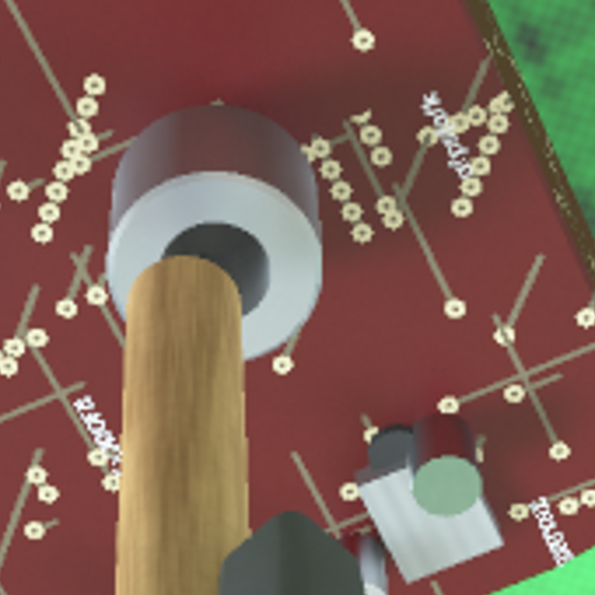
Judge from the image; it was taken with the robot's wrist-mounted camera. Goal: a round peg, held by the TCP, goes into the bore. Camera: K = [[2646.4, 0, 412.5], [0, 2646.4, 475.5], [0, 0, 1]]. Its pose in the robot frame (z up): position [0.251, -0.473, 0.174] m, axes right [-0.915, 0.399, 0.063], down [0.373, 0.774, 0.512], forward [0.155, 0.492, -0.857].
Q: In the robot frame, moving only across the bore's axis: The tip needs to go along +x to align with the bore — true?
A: No
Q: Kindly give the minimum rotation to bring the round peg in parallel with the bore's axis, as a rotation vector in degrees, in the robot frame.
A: [1, 0, 0]
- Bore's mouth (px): (215, 273)
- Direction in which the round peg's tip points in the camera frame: [-0.07, -0.52, 0.85]
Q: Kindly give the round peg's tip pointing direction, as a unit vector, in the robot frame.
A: [0.01, -0.01, -1.00]
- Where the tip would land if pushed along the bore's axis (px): (185, 255)
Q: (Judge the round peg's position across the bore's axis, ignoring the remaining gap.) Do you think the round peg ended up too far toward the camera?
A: Yes
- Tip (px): (183, 306)
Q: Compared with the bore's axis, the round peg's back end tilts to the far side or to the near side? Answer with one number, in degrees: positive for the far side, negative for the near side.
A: 0
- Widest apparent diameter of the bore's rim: 113 px
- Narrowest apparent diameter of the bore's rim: 100 px
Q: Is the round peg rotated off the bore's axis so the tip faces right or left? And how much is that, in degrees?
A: Left, 1°
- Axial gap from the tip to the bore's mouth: 7.2 mm
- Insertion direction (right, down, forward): [-0.06, -0.51, 0.86]
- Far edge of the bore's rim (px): (214, 323)
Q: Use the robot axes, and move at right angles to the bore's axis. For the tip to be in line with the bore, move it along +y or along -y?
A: +y
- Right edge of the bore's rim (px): (271, 274)
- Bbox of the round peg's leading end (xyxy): [127, 255, 240, 356]
